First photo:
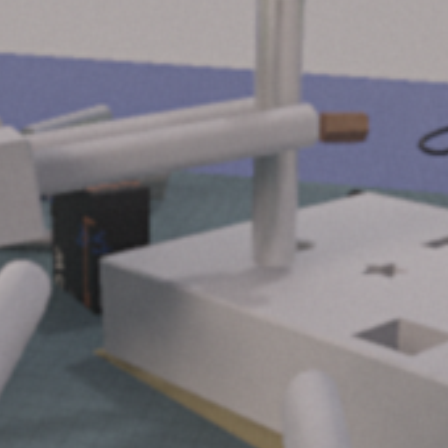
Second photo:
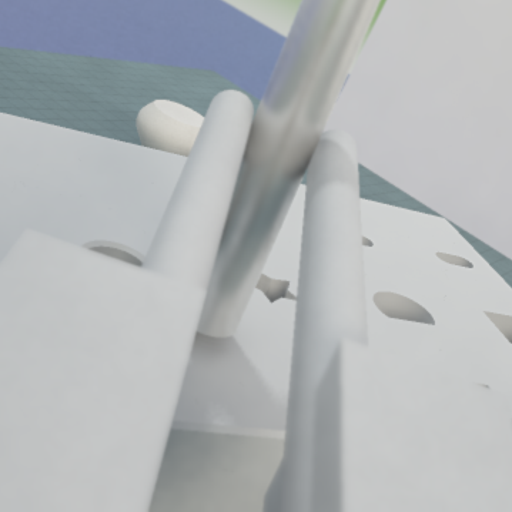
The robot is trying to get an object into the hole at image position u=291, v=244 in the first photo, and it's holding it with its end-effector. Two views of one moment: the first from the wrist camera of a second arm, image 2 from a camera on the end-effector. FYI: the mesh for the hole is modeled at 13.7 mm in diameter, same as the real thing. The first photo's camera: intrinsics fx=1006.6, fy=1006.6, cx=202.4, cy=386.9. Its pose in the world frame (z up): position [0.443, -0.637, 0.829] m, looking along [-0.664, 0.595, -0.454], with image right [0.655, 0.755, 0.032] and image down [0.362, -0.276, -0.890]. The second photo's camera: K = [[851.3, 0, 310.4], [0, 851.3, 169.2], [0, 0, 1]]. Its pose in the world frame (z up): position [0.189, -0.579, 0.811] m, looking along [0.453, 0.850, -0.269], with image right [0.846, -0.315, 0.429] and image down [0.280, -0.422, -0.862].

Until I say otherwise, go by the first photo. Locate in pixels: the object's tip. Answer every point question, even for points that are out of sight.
(273, 259)

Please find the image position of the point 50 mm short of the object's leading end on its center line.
(278, 75)

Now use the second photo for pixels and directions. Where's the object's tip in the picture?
(207, 318)

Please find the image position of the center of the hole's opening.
(116, 259)

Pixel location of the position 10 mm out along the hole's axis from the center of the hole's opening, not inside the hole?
(130, 218)

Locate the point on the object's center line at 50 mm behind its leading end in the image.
(305, 85)

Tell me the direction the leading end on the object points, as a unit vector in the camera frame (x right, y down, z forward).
[-0.38, 0.88, 0.29]

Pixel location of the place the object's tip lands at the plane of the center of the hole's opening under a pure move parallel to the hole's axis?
(202, 330)

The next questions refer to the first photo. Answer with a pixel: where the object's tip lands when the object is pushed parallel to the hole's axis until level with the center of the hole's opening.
(273, 269)

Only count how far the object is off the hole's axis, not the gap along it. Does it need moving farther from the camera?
Yes.

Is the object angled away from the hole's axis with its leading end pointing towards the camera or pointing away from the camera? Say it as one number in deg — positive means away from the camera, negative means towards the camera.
+1

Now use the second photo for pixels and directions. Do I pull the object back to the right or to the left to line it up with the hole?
left

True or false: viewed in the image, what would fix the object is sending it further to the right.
False
